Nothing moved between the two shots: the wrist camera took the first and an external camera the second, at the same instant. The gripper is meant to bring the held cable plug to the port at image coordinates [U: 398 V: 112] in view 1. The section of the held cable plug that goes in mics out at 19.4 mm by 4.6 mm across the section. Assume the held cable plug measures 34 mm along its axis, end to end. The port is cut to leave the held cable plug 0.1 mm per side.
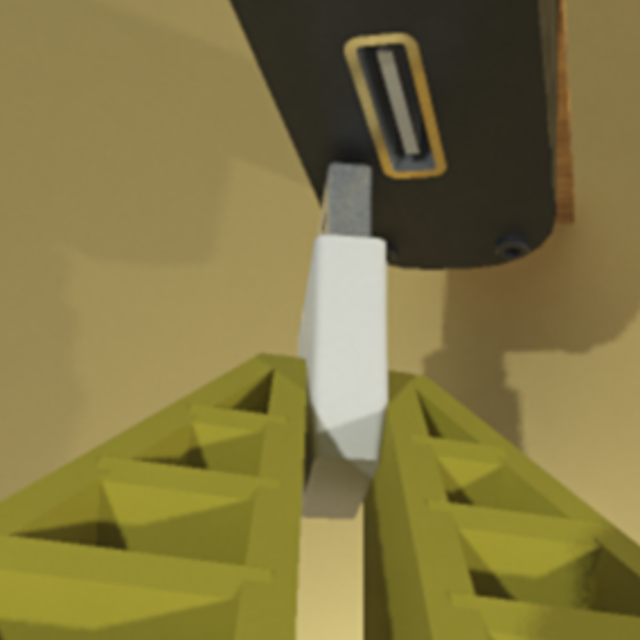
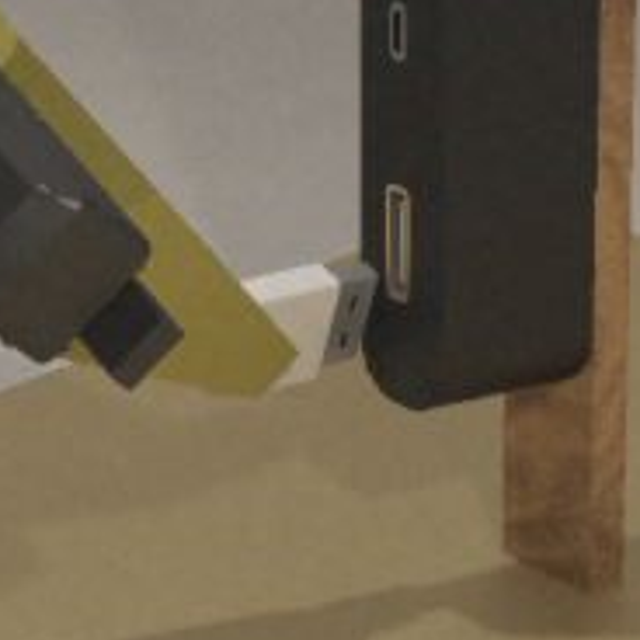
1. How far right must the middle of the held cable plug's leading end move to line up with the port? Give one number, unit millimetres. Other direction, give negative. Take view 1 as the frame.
5.2

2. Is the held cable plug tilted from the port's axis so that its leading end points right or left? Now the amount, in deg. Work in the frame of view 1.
5° left

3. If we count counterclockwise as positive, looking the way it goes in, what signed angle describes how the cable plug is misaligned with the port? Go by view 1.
-21°

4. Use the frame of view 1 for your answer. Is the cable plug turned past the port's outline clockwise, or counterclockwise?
clockwise

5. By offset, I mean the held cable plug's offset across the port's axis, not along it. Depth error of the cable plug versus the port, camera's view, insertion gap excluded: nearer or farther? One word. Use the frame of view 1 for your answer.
farther

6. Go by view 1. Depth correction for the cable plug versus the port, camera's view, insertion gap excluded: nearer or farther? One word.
nearer

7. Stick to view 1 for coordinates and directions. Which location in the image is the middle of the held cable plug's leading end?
[340, 214]

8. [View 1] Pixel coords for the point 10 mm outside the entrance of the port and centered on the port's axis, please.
[391, 192]

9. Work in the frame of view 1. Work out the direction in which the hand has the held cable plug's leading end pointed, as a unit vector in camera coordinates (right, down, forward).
[0.01, -0.90, 0.44]

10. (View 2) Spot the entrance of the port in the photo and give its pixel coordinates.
[397, 243]

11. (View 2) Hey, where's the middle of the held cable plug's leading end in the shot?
[360, 310]

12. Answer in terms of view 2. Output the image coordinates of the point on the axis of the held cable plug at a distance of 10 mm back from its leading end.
[318, 320]

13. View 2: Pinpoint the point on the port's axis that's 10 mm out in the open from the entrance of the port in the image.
[352, 252]

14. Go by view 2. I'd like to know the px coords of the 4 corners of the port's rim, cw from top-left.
[390, 188], [405, 194], [405, 298], [390, 291]

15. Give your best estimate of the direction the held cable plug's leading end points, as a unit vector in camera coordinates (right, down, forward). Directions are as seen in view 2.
[0.78, -0.19, 0.59]

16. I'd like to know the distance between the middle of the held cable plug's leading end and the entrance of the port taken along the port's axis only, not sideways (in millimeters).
1.6

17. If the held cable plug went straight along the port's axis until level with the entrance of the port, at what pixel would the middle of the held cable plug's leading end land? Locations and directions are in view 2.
[368, 309]

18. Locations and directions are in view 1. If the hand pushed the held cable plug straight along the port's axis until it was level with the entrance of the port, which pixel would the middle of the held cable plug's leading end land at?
[341, 202]

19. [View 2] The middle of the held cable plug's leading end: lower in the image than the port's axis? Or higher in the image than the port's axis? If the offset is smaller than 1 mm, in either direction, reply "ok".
Lower

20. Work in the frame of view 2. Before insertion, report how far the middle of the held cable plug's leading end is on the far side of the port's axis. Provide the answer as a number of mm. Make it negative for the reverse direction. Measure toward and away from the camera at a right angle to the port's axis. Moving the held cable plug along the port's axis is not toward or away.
14.4
